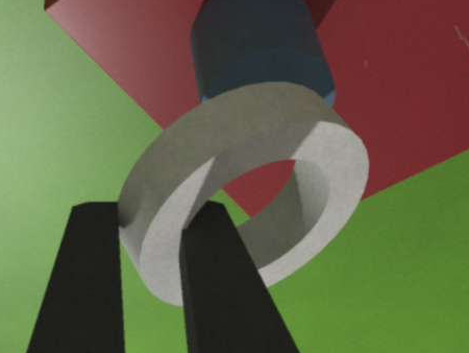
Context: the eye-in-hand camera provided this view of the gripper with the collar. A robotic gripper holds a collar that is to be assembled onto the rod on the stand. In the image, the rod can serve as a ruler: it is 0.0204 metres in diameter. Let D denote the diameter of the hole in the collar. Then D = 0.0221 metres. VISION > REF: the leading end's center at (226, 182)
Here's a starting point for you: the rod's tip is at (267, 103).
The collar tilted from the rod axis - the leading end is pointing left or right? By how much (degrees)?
19.4° left
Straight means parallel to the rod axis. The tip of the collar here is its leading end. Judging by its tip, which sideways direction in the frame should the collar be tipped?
Right
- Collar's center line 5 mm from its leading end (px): (244, 206)
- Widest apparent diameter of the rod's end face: 137 px
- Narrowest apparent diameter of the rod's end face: 100 px
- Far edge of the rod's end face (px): (275, 150)
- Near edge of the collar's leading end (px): (208, 97)
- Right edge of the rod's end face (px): (335, 87)
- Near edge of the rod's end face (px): (257, 50)
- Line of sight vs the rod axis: 41.0°
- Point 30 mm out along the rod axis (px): (305, 254)
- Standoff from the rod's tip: 16.5 mm
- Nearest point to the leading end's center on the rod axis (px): (286, 179)
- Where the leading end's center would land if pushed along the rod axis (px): (212, 106)
